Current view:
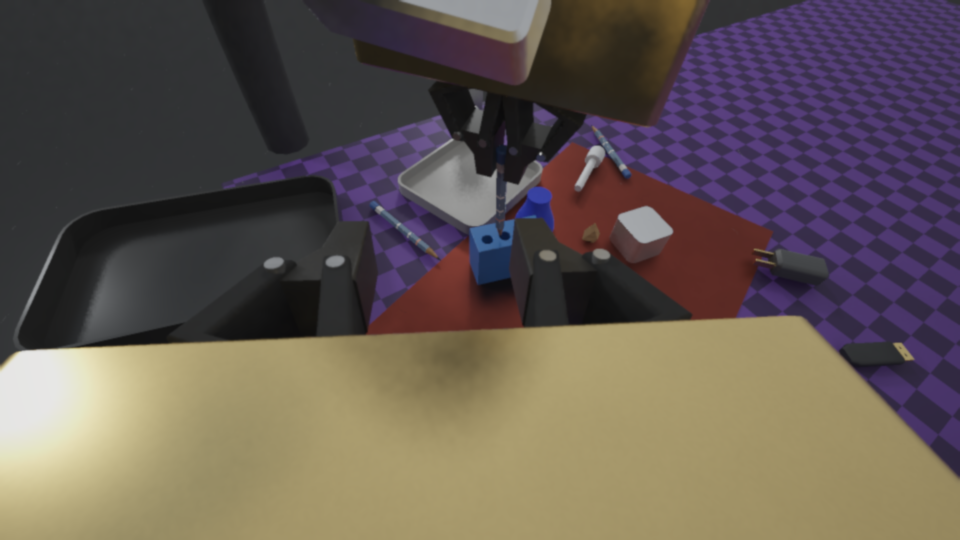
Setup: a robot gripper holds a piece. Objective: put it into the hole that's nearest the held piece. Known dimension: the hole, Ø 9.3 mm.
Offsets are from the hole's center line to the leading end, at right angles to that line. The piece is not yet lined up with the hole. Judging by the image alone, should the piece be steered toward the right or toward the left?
Toward the right
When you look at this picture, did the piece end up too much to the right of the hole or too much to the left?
left
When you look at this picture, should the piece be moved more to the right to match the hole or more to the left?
right
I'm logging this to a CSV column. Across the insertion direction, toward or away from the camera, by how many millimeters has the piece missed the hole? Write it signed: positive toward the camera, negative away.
3.1
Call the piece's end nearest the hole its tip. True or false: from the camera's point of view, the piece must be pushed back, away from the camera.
True
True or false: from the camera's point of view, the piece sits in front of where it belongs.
True
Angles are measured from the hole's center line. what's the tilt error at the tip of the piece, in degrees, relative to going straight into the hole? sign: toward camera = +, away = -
-14°
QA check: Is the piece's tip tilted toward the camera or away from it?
The tip is tilted 14° away from the camera.
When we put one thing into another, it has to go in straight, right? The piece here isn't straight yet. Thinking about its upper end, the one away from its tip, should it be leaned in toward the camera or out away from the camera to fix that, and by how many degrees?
Out away from the camera, 14 degrees.
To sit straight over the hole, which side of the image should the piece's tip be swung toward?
Left
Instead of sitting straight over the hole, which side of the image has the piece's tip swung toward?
Right
